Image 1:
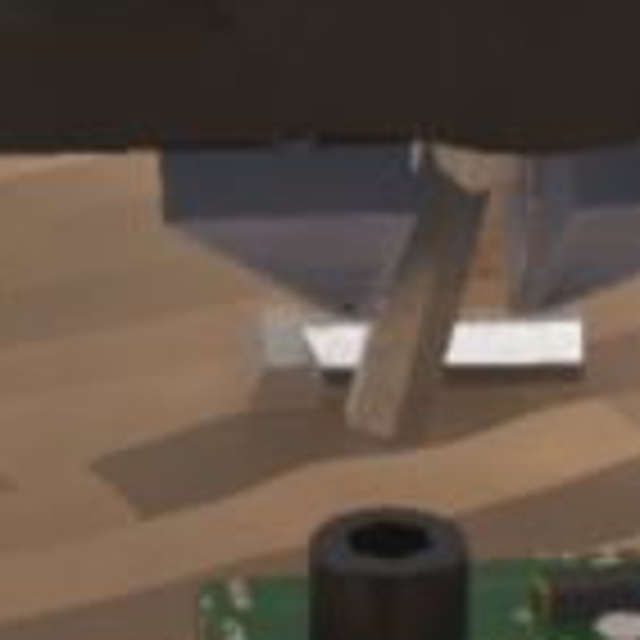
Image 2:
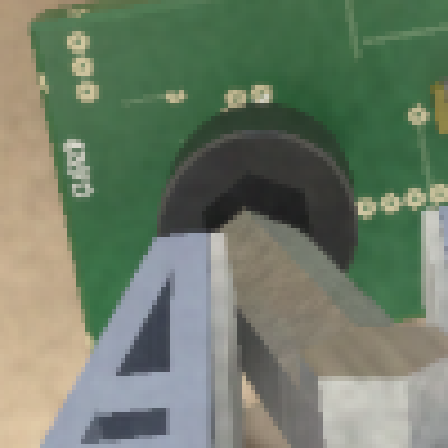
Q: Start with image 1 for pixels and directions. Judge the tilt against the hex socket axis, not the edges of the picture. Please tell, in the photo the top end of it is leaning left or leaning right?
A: right
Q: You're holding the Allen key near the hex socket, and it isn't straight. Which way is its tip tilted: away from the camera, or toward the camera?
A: toward
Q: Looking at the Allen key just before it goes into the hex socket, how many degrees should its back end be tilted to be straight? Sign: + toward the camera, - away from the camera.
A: +2°
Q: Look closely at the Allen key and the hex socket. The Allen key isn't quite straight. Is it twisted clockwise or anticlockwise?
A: clockwise
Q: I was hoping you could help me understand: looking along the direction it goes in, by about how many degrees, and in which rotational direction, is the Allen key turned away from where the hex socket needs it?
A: 5° clockwise
